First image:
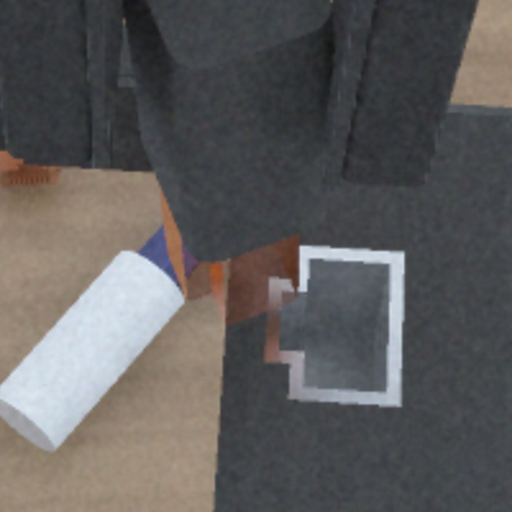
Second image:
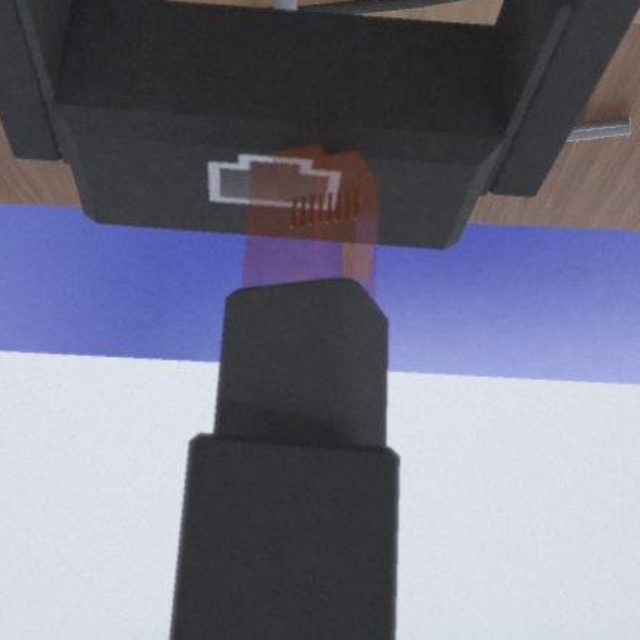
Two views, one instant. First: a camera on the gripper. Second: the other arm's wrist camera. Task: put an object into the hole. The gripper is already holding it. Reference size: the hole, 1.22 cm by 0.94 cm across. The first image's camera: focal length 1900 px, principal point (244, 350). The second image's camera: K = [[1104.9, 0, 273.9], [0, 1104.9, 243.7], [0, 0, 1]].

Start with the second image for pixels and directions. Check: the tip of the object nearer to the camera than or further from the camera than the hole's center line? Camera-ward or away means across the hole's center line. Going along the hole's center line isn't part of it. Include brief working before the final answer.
The second image: tip at (315, 173), hole at (273, 186)
The first image: tip at (237, 257), hole at (347, 324)
Let g be the gap along the axis, d the offset away from the second image's camera, and s the offset to the right in the second image
s ≈ 4.4 mm
In the second image it looks -1.7 mm out along the axis: 0.89 g + 0.46 d - 0.01 s = -1.7
In the first image it looks -10.4 mm across the axis (right is positive): 0.99 d - 0.17 s = -10.4
Solving: g = 3.2 mm, d = -9.7 mm
=> nearer
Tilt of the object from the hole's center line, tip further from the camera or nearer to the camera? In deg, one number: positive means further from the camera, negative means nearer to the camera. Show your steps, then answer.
If it were straight, the object would be seen about 62° from end-on
It's seen about 59° from end-on
Its back end leans 62 - 59 = 3° nearer to the camera, so its tip points further from the camera
=> 3
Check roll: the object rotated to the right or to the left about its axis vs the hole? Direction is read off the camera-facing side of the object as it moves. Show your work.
Across its tip, its midline runs from (263, 181) to (368, 165)
Matched to the hole, that would run from (259, 169) to (371, 177)
So it's rolled about 24° to the left
=> left
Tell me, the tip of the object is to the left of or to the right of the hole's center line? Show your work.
Tip at (315, 173), hole at (273, 186)
Gap along the axis ≈ 3.2 mm
Pushed straight in, it lands at (316, 146)
Its miss has a component of 40.7 px to the right
Scale that way ≈ 9.17 px/mm
Offset = 40.7 / 9.17 = 4.4 mm
=> right
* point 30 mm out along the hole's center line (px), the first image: (381, 159)
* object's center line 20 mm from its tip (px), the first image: (232, 143)
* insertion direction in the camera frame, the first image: [-0.03, 0.38, 0.92]
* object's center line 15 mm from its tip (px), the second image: (308, 305)
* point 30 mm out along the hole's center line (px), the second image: (253, 447)
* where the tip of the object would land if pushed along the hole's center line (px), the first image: (236, 273)
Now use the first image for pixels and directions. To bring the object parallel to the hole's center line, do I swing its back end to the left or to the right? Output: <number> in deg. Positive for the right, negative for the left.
3
